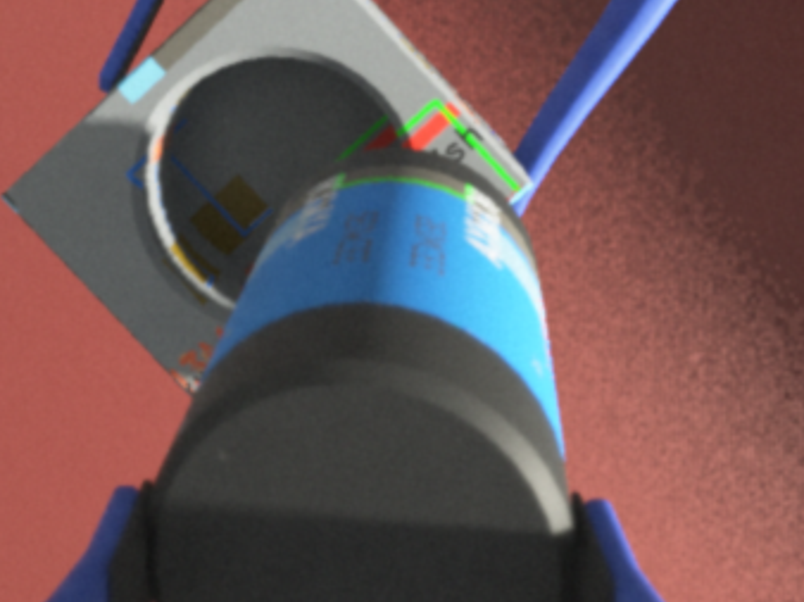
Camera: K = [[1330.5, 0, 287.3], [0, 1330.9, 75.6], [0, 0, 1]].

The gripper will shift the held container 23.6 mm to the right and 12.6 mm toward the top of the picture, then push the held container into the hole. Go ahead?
No. That move goes the wrong way. Swing the held container's rear end 4° to the right and 6° toward the top of the picture, pivoting on its leading end. Shift the held container 23.6 mm to the left and 12.6 mm toward the top of the picture. Then push it straight in.

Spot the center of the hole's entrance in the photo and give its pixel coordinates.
(274, 191)

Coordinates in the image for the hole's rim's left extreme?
(141, 189)

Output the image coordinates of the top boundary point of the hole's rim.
(274, 57)

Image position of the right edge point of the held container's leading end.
(525, 280)

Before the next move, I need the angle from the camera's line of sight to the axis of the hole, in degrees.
11°

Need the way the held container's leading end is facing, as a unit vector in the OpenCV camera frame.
[0.13, -0.20, 0.97]

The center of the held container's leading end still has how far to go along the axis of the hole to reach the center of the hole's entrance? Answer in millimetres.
Can't tell exactly from nearly end-on: probably 0 to 18 mm. A look from the side would settle it.

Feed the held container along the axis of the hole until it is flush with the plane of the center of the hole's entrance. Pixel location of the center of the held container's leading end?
(397, 257)
